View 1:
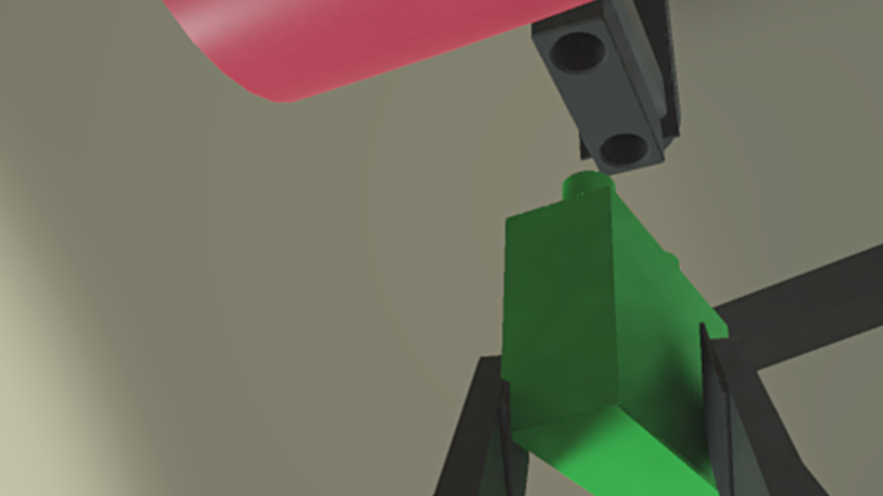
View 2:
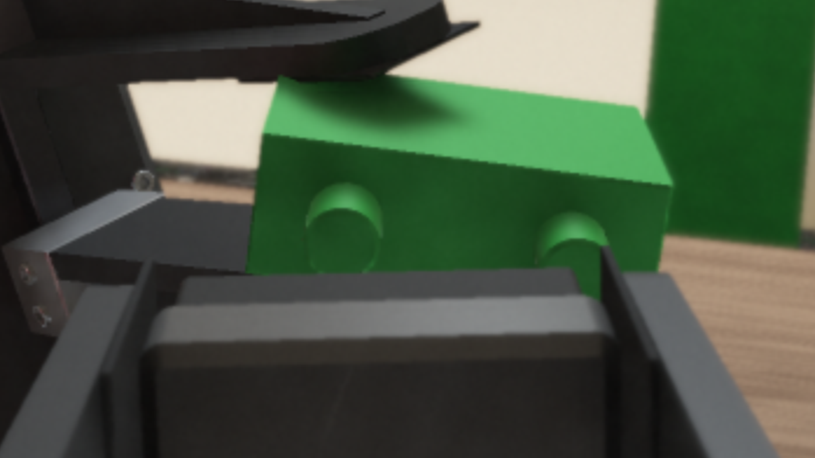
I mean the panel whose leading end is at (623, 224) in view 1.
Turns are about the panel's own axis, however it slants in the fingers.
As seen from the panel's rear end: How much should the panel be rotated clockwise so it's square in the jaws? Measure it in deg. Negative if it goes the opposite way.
+24
